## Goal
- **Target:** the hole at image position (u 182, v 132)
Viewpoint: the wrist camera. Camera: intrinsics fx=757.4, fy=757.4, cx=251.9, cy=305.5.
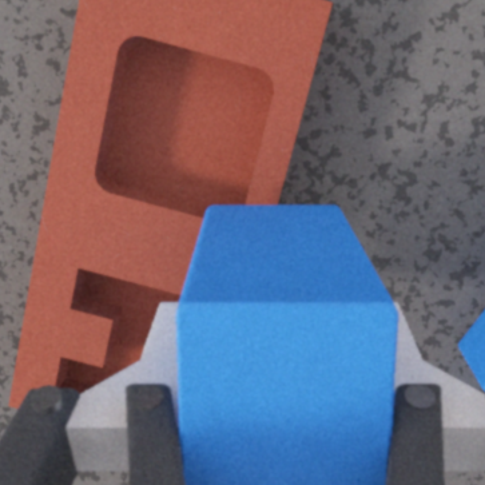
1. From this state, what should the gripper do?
Swing the grasped item's tail end 3° to the left, pivoting on its tip. Turn it 15° clockwise, as seen from its tail end. Move the grasped item 21.0 mm to the left and 29.6 mm toward the top of the picture. Then slide it straight in.
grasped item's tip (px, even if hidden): (273, 270)
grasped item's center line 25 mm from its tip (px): (276, 304)
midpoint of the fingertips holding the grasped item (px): (278, 324)
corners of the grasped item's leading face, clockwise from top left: (207, 206), (339, 206), (334, 330), (210, 330)
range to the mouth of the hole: 17.6 cm
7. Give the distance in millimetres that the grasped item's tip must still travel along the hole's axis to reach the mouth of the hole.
Hard to tell from nearly end-on: about 4 to 22 mm. A look from the side would help.
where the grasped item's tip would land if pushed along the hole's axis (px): (274, 261)
